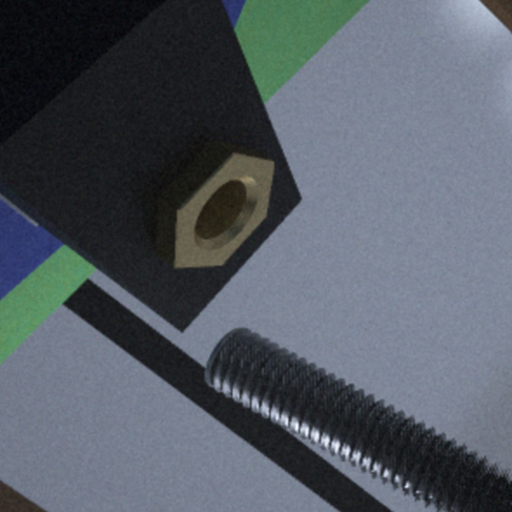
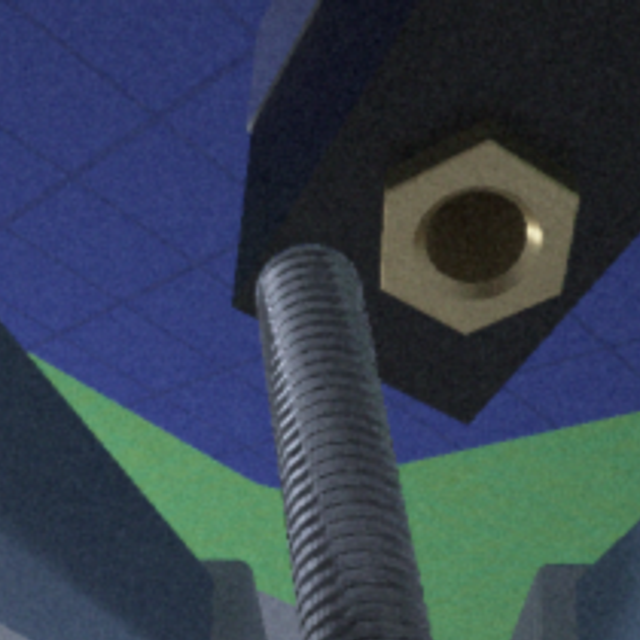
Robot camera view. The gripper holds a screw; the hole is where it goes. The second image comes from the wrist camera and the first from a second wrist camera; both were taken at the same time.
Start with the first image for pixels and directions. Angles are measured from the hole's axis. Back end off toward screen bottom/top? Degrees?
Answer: Toward screen top, 8°

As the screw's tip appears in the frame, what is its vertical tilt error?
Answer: Tip tilted down

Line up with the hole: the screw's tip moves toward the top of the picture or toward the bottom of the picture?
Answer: up

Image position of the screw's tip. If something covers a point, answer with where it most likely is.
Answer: (226, 355)

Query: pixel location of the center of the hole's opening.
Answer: (227, 214)

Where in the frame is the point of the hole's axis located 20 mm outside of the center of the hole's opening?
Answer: (291, 258)

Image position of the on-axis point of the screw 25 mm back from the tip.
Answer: (316, 404)

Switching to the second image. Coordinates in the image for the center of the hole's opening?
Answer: (476, 245)

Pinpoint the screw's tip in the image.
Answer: (307, 288)

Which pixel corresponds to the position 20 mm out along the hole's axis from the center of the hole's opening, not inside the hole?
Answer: (482, 323)

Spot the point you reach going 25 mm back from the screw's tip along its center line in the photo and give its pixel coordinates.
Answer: (326, 401)

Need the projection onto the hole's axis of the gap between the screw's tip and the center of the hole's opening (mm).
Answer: 20 mm

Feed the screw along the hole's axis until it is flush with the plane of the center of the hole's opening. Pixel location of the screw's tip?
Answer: (311, 210)

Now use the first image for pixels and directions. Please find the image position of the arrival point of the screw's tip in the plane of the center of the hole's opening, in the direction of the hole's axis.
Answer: (164, 309)
